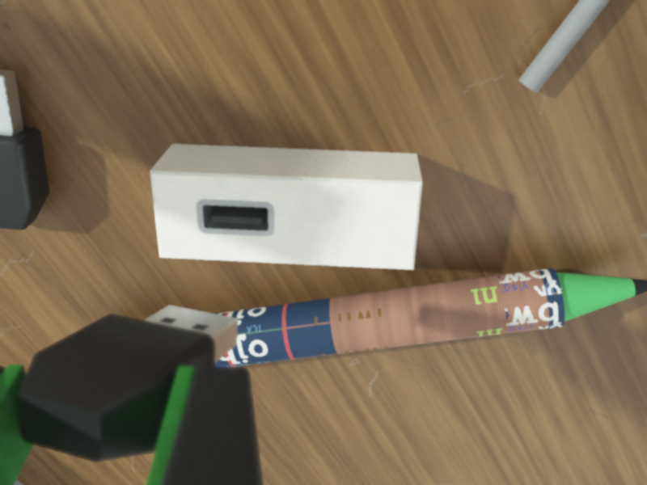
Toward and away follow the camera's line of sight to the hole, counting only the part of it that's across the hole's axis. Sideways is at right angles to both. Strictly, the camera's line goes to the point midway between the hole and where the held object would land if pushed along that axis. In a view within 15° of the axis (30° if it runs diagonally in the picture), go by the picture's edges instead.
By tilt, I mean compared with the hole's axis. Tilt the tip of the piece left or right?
Left
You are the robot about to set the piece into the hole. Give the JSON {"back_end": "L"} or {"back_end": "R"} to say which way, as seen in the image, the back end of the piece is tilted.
{"back_end": "L"}
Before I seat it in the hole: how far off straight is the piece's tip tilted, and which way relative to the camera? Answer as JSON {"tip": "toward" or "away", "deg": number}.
{"tip": "away", "deg": 6}
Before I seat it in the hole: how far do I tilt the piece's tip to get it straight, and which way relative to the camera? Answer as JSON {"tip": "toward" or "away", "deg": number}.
{"tip": "toward", "deg": 6}
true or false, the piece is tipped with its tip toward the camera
false
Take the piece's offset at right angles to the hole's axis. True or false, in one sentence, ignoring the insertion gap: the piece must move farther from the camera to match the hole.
False, it must not move farther from the camera.
